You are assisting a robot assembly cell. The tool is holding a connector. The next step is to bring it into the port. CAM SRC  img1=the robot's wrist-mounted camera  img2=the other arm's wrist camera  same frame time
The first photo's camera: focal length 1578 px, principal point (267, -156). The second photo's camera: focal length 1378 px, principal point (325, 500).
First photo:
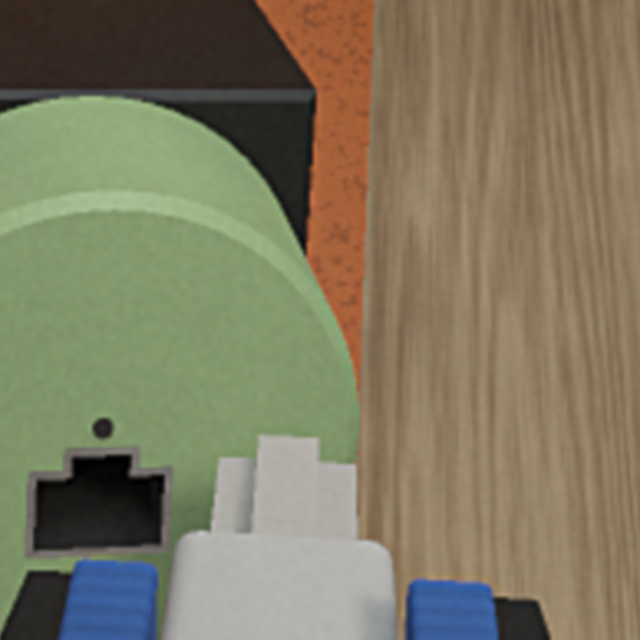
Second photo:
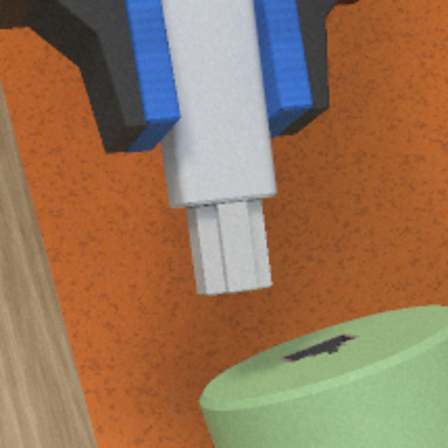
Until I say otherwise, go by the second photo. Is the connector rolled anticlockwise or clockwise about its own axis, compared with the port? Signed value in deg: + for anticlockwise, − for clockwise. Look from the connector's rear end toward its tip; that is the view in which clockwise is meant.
+1
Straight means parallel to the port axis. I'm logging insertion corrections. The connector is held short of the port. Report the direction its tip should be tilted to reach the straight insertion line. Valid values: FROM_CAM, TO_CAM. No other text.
FROM_CAM
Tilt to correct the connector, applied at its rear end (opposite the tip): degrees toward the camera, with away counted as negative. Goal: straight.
5°
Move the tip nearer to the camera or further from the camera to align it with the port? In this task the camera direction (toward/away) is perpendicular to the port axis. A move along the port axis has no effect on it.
Further
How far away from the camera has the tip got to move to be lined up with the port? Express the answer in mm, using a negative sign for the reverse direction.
+14.3
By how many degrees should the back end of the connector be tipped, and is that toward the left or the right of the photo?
11°, toward the left.
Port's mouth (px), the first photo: (99, 512)
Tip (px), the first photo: (285, 494)
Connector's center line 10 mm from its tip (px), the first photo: (282, 566)
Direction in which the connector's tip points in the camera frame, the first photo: [0.04, -0.16, 0.99]
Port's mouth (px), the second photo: (318, 348)
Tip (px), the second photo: (234, 291)
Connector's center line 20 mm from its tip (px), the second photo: (219, 172)
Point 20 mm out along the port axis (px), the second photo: (284, 244)
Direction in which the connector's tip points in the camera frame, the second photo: [0.12, 0.97, 0.20]
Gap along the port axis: 16.7 mm
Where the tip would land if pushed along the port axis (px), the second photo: (265, 381)
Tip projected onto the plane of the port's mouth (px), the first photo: (253, 399)
